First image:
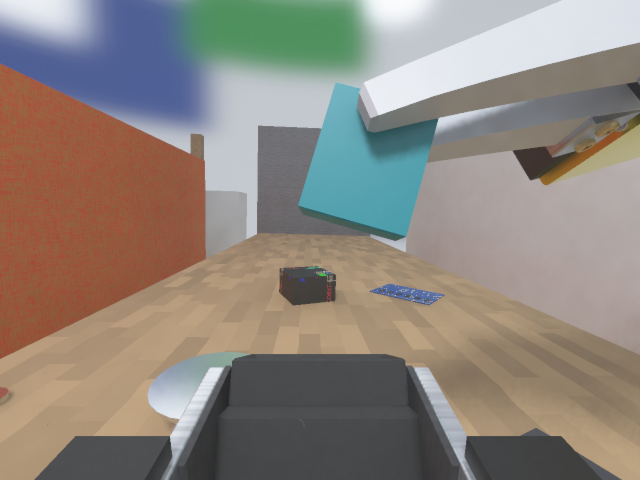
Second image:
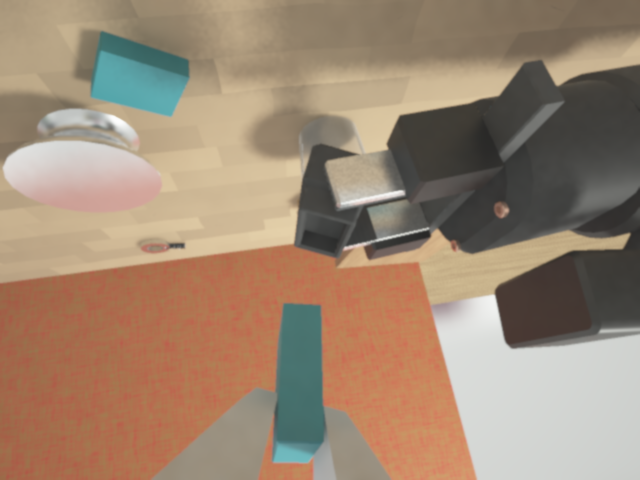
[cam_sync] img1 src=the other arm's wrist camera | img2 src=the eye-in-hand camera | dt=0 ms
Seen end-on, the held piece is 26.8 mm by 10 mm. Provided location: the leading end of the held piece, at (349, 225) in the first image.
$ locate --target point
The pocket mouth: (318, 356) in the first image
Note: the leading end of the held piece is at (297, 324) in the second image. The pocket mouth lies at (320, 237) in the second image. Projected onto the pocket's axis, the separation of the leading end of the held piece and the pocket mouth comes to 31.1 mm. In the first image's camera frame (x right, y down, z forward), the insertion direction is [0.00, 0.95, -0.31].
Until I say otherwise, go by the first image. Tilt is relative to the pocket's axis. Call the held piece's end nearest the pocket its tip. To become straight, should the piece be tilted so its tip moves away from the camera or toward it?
It should be tilted so its tip moves toward the camera.
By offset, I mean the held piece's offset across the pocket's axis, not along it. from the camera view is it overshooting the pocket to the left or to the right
to the right
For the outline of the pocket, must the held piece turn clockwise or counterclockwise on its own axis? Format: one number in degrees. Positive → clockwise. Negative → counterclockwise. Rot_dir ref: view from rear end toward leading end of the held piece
0
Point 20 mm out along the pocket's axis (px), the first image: (319, 268)
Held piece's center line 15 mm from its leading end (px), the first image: (365, 170)
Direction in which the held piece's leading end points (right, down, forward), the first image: [-0.28, 0.96, -0.08]
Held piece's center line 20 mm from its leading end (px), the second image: (296, 397)
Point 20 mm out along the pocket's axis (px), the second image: (305, 294)
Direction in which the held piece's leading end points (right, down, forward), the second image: [-0.01, -0.80, 0.60]
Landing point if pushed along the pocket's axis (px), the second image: (324, 228)
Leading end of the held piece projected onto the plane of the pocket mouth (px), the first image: (354, 356)
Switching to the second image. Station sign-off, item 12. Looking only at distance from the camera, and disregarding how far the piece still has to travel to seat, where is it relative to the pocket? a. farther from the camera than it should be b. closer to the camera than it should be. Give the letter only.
b
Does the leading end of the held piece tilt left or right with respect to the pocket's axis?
Left
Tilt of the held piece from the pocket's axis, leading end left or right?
Left
